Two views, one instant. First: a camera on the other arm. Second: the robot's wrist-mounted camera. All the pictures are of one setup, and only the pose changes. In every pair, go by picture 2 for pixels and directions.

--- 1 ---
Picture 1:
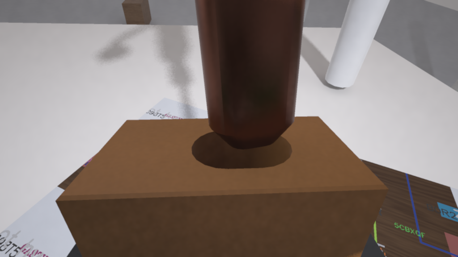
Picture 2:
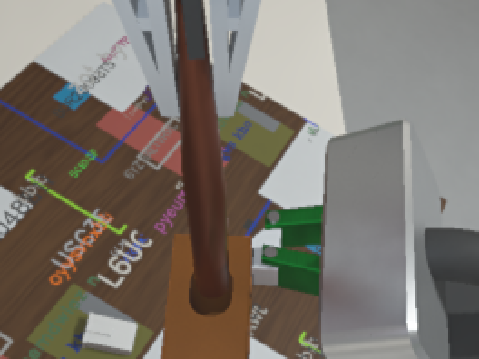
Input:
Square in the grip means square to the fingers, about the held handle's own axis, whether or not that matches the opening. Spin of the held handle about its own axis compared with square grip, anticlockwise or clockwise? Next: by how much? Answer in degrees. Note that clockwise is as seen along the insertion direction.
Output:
Anticlockwise, 7°
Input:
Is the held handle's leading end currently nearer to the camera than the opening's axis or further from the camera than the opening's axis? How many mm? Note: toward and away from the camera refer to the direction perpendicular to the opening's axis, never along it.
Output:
Further, 2 mm
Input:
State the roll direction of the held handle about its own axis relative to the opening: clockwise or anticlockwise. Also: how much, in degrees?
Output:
Anticlockwise, 9°
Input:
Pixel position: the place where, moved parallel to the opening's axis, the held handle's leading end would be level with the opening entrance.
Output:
(212, 284)
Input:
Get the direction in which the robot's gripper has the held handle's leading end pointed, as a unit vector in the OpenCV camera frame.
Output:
[0.00, 0.42, 0.91]

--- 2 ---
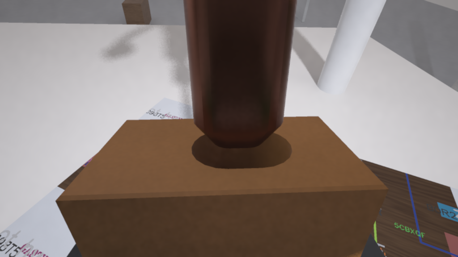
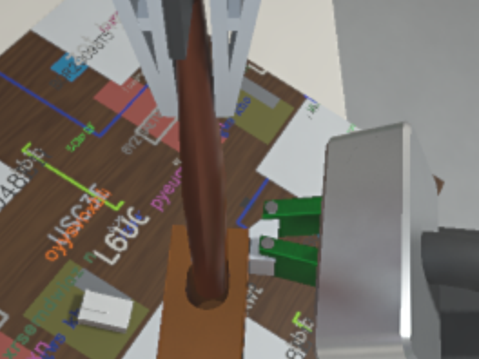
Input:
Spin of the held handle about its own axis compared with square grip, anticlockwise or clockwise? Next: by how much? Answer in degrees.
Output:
Clockwise, 4°
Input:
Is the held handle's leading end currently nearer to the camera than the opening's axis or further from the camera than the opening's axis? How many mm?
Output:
Nearer, 1 mm
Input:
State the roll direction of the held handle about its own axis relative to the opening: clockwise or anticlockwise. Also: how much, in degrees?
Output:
0°
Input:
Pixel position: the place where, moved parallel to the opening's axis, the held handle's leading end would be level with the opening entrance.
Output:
(212, 285)
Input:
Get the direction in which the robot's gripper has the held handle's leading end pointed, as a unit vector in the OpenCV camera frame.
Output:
[0.00, 0.42, 0.91]
